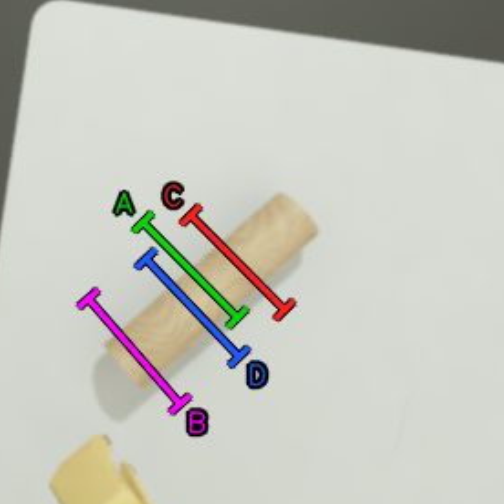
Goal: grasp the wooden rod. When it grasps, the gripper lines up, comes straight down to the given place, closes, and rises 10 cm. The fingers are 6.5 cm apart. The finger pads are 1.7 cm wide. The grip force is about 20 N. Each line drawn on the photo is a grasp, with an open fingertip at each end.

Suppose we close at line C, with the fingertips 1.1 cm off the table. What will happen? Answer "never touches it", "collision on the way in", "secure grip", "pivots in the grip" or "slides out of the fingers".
secure grip
